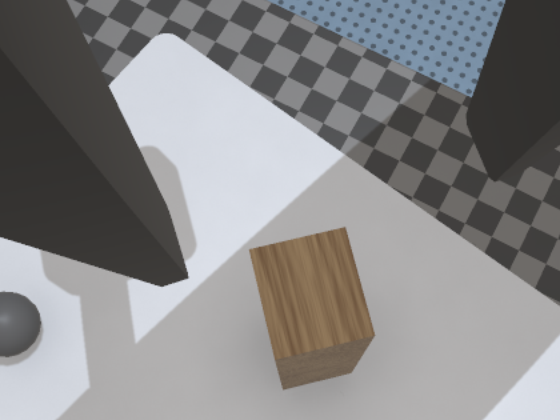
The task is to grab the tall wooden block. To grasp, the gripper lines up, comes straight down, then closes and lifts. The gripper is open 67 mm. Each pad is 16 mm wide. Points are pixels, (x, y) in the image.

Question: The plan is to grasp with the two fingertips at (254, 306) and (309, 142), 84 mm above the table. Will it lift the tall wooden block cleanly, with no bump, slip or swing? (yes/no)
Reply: no
